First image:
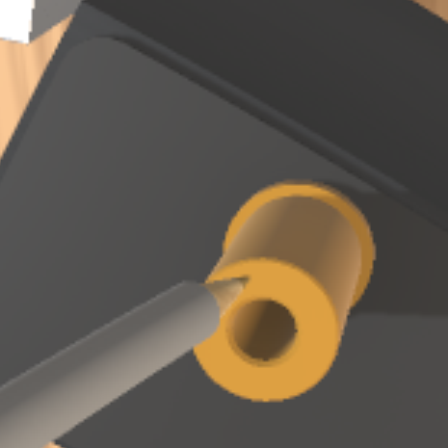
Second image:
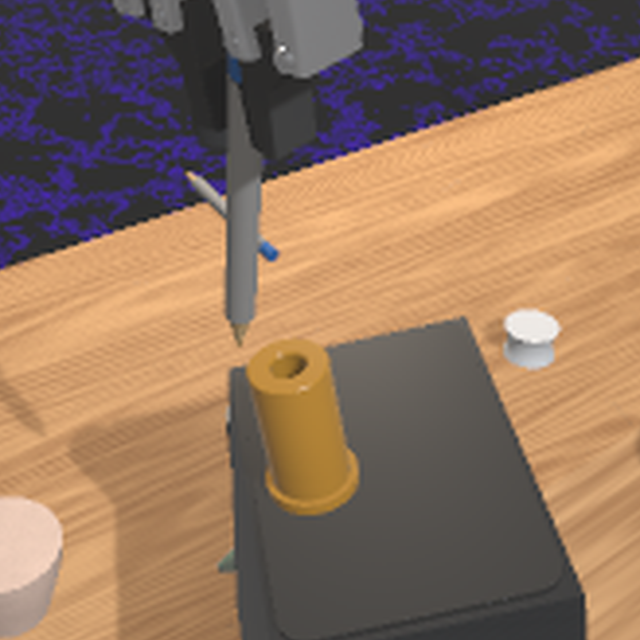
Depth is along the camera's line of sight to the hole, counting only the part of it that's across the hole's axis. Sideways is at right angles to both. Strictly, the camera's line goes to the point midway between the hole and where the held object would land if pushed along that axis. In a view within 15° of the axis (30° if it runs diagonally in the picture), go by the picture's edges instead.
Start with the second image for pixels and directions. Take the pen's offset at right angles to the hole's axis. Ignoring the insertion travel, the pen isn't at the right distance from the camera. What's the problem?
It's too close to the camera.

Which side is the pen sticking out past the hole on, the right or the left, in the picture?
left

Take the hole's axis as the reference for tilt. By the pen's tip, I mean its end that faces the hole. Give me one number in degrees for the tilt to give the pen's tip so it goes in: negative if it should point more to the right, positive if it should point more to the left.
-9.7°

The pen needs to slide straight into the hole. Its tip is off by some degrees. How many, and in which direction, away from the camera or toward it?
16.5 degrees, away from the camera.

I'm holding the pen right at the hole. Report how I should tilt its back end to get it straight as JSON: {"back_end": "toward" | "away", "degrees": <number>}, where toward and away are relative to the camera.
{"back_end": "away", "degrees": 16.5}
